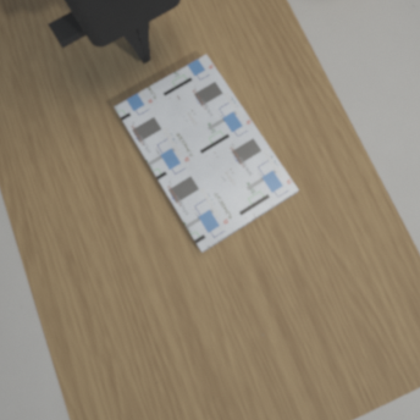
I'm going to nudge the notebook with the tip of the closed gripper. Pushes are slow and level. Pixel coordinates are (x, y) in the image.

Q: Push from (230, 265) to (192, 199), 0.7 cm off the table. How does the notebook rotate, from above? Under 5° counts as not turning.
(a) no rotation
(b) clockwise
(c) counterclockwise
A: b
